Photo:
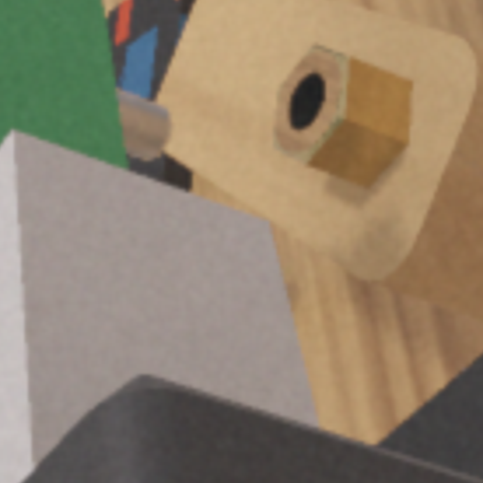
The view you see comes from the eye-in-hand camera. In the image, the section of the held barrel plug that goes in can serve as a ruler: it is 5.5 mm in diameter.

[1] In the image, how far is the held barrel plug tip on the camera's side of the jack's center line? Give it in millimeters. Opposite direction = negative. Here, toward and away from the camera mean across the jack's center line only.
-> +2.1
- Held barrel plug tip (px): (161, 135)
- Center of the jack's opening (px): (306, 101)
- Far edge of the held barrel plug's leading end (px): (153, 132)
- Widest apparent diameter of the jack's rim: 62 px
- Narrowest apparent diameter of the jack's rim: 33 px
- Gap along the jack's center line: 14.6 mm
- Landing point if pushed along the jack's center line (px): (289, 182)
